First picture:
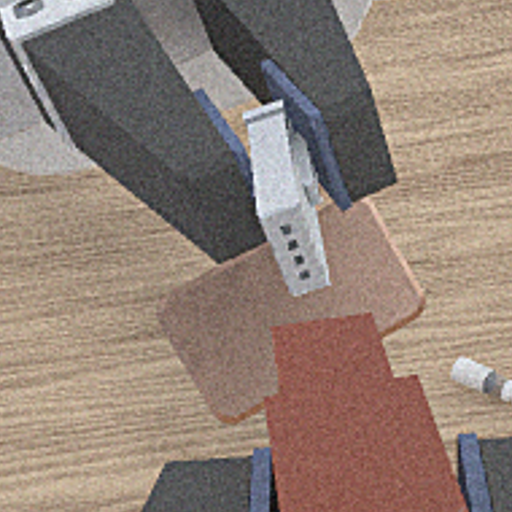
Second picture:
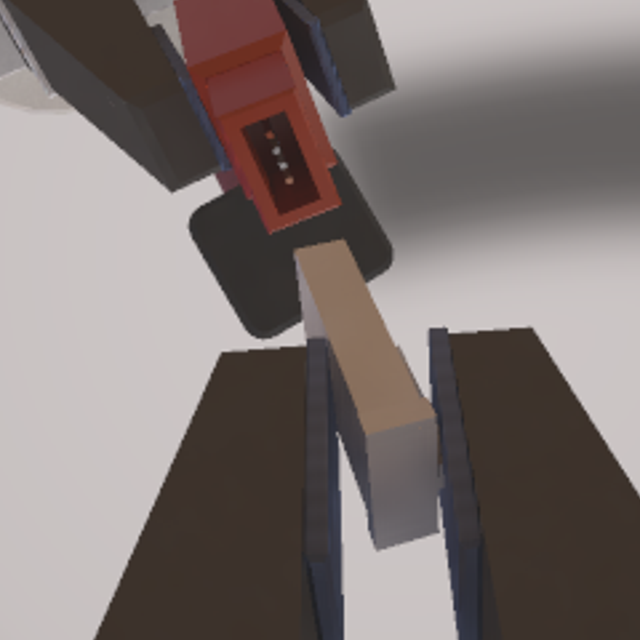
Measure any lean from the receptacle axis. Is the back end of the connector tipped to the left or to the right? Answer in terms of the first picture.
right
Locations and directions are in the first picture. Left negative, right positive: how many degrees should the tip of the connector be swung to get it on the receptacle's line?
2°
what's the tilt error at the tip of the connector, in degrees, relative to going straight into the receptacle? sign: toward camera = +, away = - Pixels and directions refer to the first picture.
-3°
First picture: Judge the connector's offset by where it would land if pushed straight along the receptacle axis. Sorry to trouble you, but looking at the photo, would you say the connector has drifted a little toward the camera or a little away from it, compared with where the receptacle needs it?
toward
